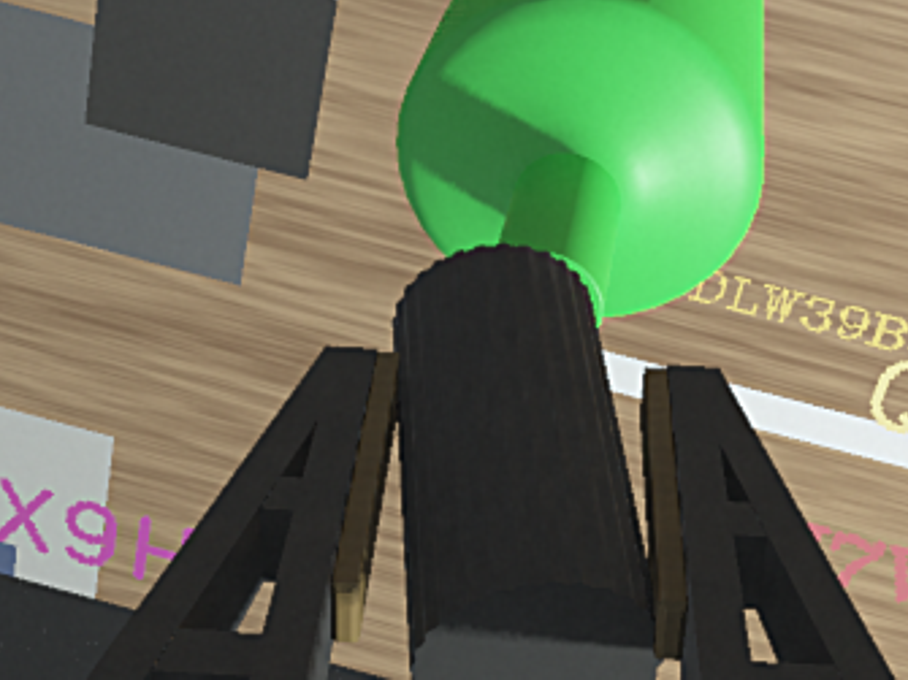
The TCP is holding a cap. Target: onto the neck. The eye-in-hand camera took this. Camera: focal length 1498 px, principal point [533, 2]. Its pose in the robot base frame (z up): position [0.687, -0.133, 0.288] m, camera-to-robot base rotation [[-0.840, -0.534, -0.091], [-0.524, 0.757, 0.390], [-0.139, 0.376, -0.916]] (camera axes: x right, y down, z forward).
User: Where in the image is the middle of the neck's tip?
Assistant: [542, 305]

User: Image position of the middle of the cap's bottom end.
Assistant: [493, 320]

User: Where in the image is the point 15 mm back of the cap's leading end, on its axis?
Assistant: [513, 474]

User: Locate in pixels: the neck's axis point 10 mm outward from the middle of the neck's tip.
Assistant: [526, 372]

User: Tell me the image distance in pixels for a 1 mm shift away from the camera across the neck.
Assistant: 9.3

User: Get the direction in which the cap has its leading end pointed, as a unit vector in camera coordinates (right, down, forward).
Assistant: [-0.11, -0.53, 0.84]

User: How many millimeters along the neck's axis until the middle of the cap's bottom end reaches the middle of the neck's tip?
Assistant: 17.1 mm

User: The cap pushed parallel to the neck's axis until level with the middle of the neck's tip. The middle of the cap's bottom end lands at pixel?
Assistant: [525, 208]

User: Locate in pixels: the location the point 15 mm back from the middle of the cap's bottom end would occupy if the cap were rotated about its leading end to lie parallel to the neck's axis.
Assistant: [457, 445]

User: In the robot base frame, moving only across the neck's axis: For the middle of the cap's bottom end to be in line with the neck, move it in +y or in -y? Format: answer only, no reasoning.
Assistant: +y

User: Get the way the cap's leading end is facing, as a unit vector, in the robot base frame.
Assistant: [0.30, -0.01, -0.95]

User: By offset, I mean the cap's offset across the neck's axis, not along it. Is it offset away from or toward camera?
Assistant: Toward

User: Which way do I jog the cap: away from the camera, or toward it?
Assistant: away

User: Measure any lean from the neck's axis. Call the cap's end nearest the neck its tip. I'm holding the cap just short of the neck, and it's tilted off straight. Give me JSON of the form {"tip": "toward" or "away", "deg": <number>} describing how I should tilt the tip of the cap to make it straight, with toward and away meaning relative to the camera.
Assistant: {"tip": "away", "deg": 6.6}

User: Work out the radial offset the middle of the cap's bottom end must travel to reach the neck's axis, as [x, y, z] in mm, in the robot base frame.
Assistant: [-6.5, 7.6, 0.0]

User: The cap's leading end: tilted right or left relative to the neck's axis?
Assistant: left

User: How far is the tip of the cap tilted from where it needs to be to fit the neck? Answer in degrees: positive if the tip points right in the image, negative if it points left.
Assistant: -16.3°

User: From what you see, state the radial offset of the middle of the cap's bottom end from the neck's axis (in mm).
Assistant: 10.0
